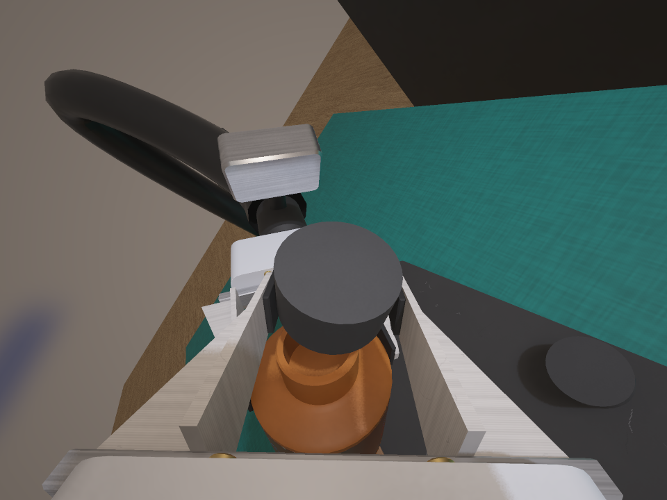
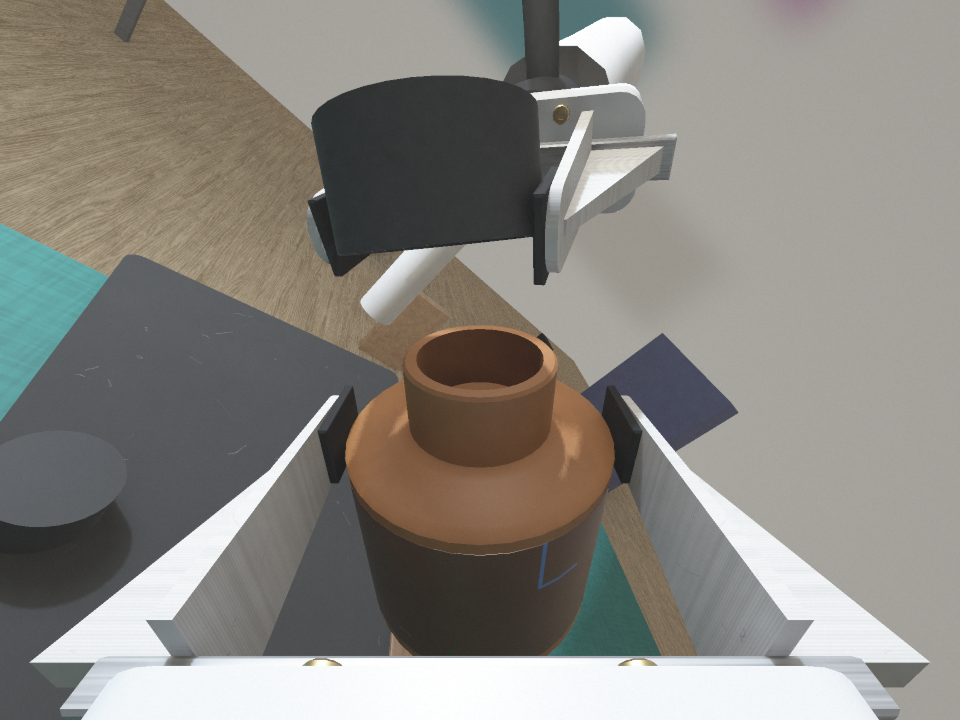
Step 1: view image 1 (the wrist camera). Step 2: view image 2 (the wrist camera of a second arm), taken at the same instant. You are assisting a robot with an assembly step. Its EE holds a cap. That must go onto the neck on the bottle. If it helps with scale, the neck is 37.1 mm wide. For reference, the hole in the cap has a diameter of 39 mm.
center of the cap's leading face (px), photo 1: (331, 300)
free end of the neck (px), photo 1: (317, 342)
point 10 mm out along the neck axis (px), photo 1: (315, 328)
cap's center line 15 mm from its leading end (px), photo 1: (336, 277)
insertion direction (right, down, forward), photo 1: [0.04, 0.79, 0.61]
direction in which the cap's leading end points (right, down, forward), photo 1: [-0.11, 0.67, 0.73]
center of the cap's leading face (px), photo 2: (442, 245)
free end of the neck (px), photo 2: (480, 355)
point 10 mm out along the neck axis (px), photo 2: (480, 316)
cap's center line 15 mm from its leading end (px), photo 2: (433, 166)
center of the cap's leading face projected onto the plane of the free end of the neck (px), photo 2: (447, 353)
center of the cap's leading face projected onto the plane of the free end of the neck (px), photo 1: (334, 339)
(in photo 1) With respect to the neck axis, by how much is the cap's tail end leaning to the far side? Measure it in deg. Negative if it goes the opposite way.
-11
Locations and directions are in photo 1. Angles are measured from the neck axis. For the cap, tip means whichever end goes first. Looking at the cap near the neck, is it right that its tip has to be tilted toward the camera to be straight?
Yes
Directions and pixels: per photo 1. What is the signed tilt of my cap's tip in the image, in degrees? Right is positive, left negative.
-8°
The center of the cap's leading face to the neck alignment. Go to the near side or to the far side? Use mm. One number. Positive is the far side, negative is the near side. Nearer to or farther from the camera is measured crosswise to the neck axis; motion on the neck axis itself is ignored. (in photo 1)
-0.6
